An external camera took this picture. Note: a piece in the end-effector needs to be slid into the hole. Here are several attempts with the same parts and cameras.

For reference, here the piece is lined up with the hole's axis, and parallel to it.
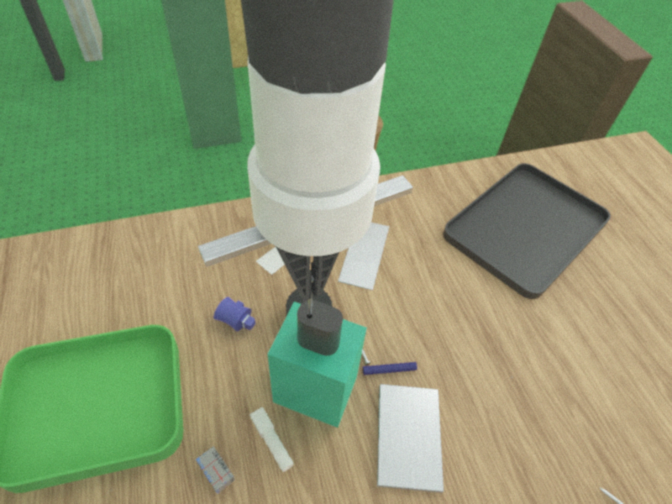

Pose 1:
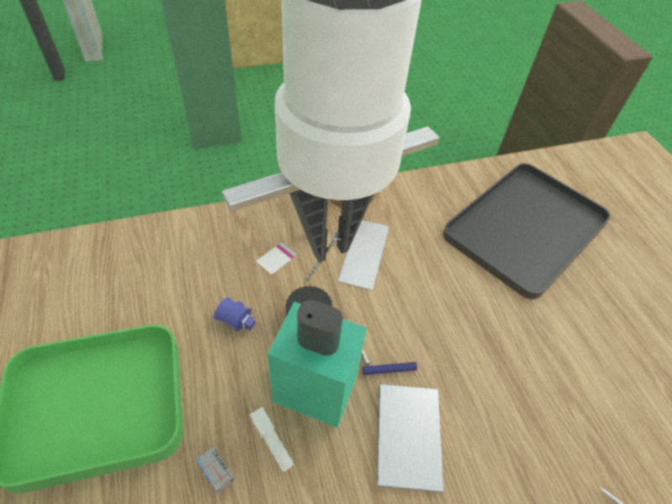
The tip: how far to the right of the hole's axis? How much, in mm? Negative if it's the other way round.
-5.0
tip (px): (303, 284)
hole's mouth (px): (309, 316)
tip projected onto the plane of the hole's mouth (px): (303, 305)

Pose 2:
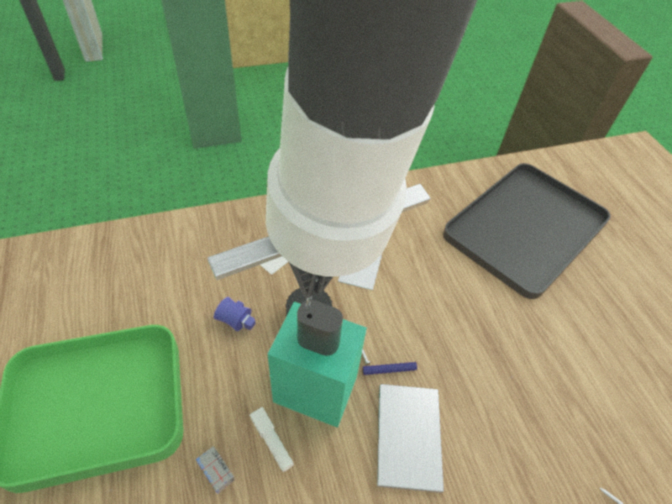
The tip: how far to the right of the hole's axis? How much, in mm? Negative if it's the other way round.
-2.0
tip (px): (307, 307)
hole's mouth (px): (309, 316)
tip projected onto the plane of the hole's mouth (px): (306, 313)

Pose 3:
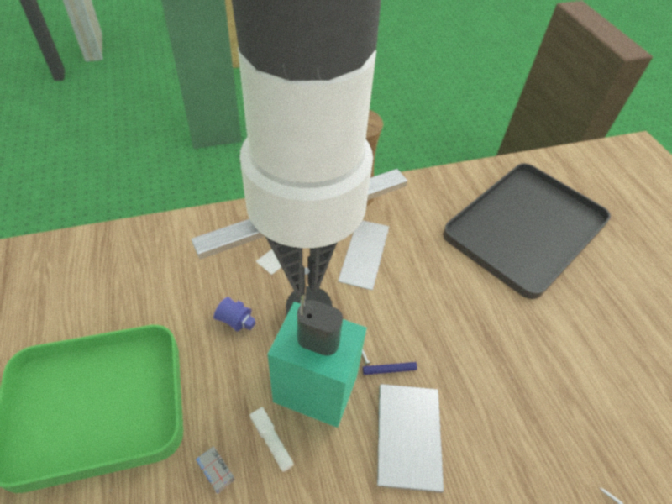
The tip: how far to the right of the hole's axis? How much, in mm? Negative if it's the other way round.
-5.7
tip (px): (302, 316)
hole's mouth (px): (309, 316)
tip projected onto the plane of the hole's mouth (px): (302, 318)
